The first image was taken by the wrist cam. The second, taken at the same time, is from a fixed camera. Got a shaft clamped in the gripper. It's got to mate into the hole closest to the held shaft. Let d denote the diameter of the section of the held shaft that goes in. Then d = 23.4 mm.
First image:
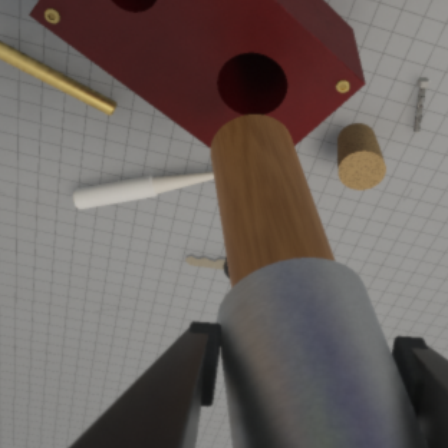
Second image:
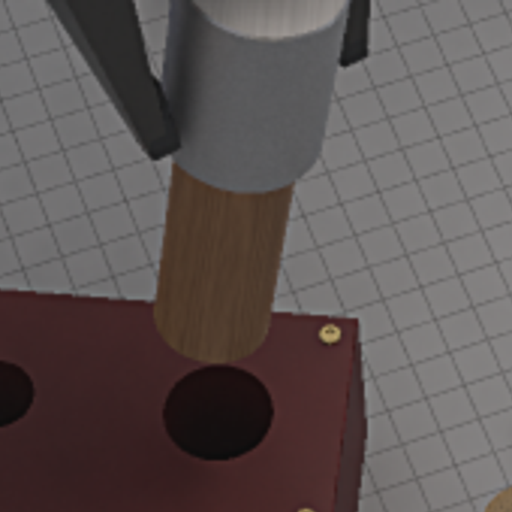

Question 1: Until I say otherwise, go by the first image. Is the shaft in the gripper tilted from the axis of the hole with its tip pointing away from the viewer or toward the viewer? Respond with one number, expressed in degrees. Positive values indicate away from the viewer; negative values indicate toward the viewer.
0

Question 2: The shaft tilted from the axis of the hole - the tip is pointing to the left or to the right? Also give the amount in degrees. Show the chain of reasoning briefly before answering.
Tip at (251, 149)
50 mm back along its center line: (285, 281)
If it were straight, that would be at (239, 279)
The difference has a component of 46.1 px to the right
At about 4.66 px/mm, that's 46.1 / 4.66 = 9.9 mm
Its back end leans asin(9.9 / 50) = 11° that way, so its tip points to the left
=> left, 11°
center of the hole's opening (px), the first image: (252, 85)
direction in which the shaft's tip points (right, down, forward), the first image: [-0.20, -0.63, 0.75]
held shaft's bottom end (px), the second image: (211, 316)
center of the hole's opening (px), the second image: (218, 412)
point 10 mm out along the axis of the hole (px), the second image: (214, 388)
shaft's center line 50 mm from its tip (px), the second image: (236, 155)
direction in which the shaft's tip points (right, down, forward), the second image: [-0.21, 0.49, 0.85]
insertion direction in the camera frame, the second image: [-0.04, 0.41, 0.91]
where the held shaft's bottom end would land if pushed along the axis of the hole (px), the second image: (227, 410)
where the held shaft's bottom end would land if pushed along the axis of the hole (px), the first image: (257, 87)
